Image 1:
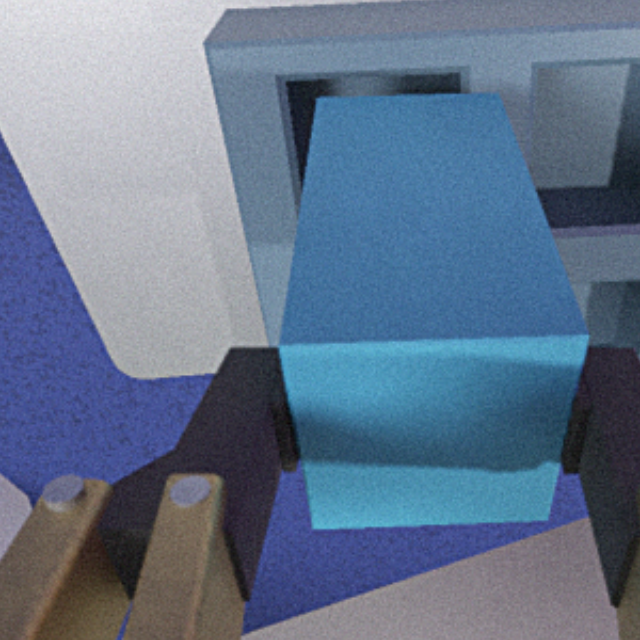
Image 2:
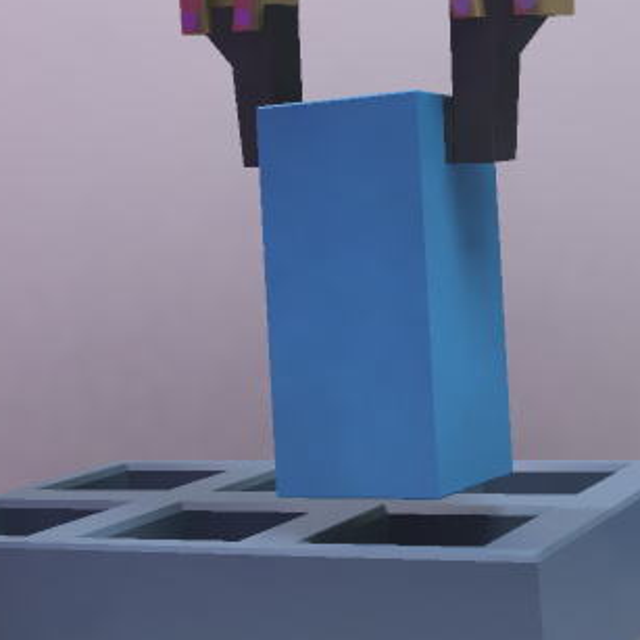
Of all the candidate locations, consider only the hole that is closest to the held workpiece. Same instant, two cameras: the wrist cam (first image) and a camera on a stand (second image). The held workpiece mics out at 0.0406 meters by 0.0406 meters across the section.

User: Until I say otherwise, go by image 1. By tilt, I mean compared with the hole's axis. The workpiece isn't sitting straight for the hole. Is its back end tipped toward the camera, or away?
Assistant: Away
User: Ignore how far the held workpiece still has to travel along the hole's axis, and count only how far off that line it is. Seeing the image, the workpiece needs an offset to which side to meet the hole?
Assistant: The left
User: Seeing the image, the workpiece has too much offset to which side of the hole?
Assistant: The right
